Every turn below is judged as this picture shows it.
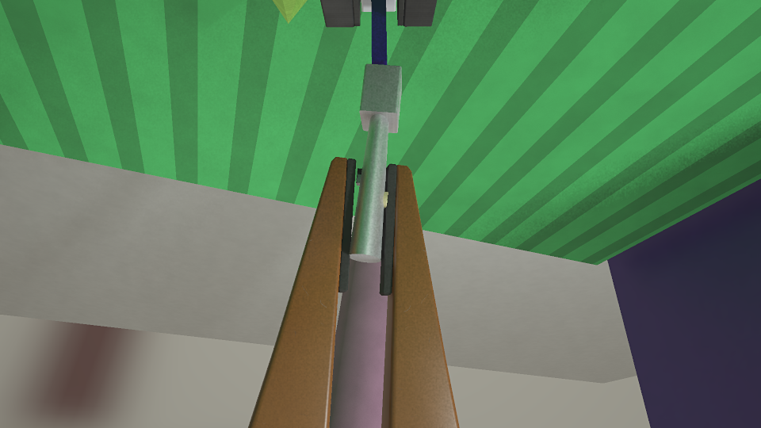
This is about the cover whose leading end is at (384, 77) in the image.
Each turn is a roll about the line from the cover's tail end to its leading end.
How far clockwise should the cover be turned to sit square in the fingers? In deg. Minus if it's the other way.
15.3
